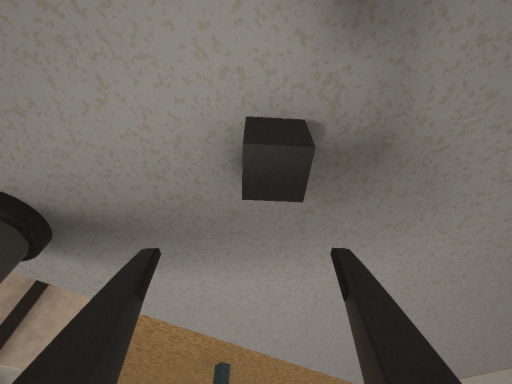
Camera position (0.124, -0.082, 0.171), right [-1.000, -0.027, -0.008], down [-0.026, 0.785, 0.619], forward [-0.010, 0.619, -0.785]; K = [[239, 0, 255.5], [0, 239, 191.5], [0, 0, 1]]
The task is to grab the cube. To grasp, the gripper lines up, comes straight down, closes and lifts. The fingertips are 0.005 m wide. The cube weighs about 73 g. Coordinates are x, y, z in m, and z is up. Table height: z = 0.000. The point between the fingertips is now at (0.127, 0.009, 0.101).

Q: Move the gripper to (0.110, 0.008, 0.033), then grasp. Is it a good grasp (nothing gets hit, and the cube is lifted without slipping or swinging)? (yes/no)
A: yes

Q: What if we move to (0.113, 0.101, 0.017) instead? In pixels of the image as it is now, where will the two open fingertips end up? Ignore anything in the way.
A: (223, 240) and (304, 240)

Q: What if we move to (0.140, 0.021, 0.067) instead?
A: (161, 217) and (292, 217)

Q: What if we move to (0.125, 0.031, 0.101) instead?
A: (174, 276) and (326, 276)

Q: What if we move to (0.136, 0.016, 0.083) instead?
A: (157, 231) and (304, 231)

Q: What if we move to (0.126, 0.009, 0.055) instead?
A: (186, 191) and (315, 190)

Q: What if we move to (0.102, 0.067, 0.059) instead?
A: (228, 254) and (334, 254)

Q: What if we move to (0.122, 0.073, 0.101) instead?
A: (190, 313) and (316, 314)
